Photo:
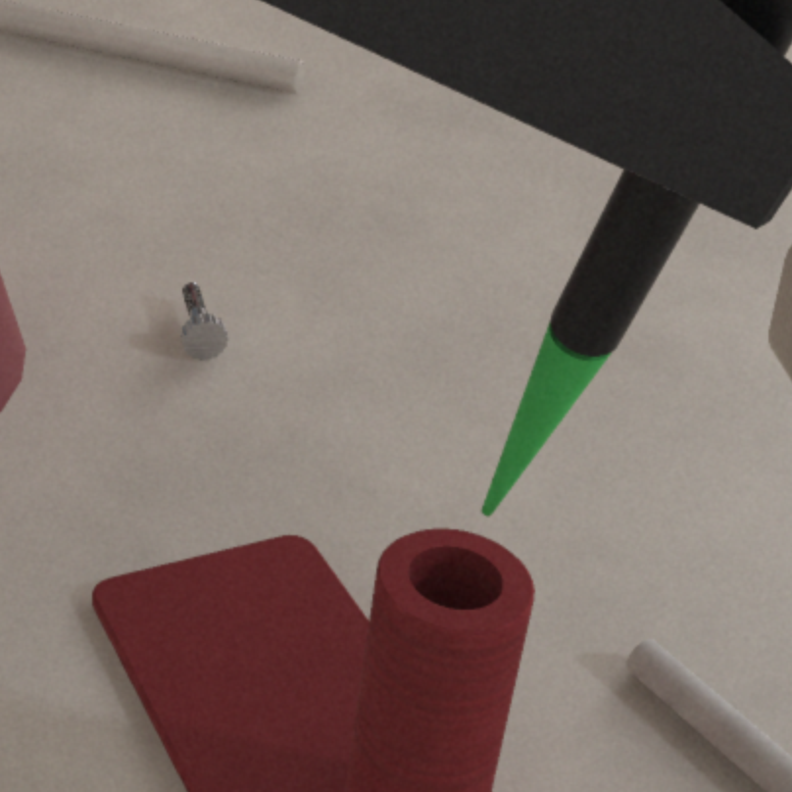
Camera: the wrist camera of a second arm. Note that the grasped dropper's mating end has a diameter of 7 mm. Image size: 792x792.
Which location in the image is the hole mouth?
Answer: [455, 577]

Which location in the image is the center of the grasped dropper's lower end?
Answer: [486, 511]

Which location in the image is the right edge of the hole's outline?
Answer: [502, 587]

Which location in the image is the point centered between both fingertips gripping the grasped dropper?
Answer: [733, 149]

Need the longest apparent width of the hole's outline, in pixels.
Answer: 96

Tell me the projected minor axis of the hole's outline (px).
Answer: 61

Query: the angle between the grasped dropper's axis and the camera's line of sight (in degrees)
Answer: 35

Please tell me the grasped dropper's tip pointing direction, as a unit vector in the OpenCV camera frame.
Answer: [-0.12, 0.60, 0.79]

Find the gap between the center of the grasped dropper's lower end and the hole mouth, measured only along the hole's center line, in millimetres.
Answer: 9.5

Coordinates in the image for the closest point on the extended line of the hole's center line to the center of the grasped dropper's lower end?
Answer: [466, 517]

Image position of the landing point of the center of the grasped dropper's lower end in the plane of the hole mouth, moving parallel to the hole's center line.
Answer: [475, 570]

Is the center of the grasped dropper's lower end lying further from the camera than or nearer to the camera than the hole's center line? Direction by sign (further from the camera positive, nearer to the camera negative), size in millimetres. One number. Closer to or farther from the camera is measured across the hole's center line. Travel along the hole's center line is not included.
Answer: 2.0

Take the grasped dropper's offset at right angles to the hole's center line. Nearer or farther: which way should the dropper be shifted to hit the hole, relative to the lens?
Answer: Nearer

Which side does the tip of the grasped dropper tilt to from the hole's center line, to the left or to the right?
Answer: Left

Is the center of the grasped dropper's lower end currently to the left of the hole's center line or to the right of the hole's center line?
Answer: Right

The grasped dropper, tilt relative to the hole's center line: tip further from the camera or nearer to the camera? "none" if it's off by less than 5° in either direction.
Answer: Further
